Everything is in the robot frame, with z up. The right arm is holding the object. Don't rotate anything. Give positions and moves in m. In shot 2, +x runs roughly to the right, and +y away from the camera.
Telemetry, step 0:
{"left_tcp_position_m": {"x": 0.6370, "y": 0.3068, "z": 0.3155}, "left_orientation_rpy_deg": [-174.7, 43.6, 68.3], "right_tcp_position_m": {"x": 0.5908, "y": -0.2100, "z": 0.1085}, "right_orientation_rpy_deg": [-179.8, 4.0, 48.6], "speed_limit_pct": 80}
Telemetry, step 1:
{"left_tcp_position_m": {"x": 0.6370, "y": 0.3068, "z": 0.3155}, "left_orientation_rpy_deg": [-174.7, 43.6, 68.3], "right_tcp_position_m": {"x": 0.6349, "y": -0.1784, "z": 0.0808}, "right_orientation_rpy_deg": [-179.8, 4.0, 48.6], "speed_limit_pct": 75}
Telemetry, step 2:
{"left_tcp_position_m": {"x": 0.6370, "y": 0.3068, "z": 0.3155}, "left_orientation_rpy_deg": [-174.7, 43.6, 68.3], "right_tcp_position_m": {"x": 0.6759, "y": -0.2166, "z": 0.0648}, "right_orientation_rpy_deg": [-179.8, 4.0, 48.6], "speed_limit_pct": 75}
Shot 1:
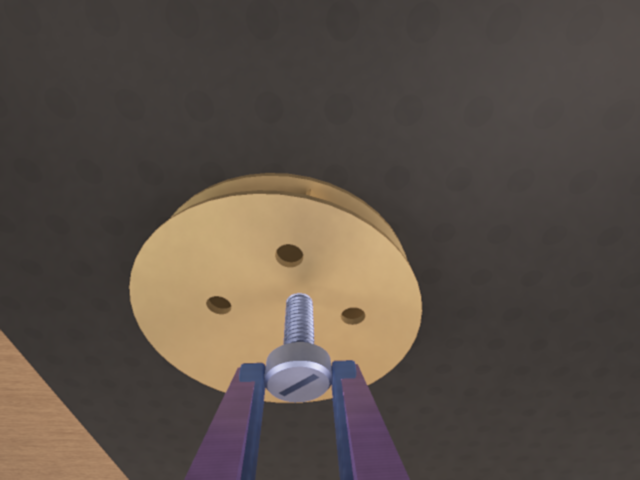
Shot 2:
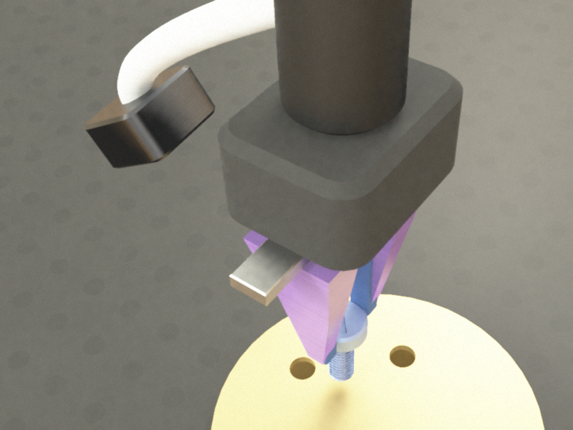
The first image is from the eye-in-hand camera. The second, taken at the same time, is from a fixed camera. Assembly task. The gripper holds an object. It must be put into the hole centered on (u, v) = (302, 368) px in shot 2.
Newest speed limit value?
75%

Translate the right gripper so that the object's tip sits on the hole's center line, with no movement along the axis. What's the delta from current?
{"x": -0.0176, "y": 0.0090, "z": 0.0000}
